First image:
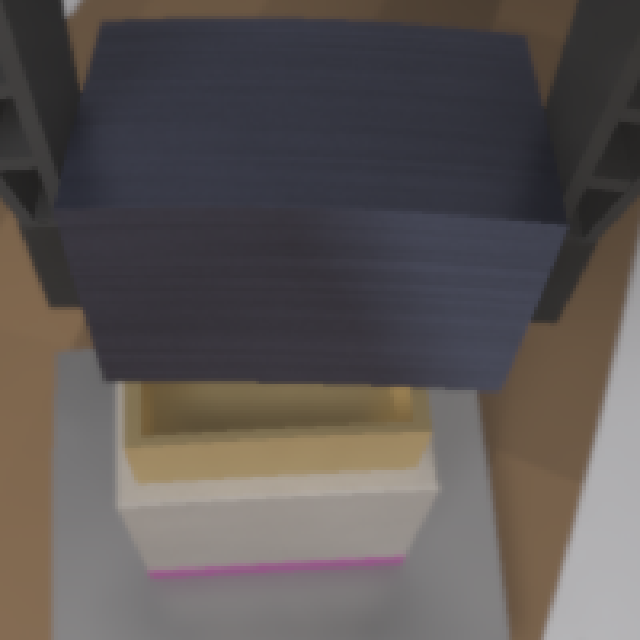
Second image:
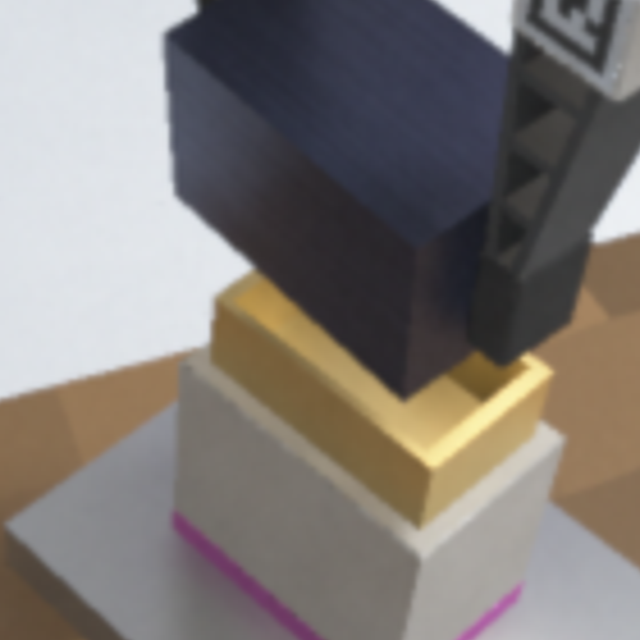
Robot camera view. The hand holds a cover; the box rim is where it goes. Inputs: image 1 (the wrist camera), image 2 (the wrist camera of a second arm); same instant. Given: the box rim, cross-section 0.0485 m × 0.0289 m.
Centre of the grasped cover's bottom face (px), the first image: (304, 285)
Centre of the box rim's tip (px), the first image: (273, 356)
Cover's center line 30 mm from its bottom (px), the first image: (312, 132)
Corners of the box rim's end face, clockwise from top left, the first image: (123, 291), (411, 277), (432, 431), (122, 448)
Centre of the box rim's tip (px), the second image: (380, 333)
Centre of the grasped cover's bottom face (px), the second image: (366, 240)
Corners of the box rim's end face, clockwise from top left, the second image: (212, 296), (333, 213), (553, 371), (433, 469)
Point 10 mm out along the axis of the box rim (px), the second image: (387, 291)
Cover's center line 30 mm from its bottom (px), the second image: (374, 101)
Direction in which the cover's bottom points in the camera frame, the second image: [0.05, 0.58, 0.82]
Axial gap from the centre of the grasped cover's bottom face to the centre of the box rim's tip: 19 mm
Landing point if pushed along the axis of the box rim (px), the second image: (354, 322)
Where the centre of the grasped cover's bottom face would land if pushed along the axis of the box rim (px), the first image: (300, 348)

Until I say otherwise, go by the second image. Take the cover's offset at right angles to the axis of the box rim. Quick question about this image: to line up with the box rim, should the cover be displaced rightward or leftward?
It should be displaced rightward.

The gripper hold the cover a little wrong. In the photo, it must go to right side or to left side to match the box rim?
Right side

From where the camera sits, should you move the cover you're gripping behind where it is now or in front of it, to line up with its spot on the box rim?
In front

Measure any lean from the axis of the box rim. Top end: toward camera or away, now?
toward

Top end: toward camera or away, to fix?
away

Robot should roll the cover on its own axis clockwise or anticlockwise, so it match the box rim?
anticlockwise

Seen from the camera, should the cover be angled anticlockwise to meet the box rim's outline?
Yes

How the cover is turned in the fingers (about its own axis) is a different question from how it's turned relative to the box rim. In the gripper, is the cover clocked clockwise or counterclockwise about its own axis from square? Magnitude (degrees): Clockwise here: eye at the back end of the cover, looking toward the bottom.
0 degrees

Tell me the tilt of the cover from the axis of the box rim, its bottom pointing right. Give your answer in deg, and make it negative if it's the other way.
3

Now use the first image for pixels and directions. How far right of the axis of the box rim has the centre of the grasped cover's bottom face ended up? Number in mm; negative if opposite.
4

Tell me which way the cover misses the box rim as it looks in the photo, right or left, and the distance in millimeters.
Right, 4 millimeters
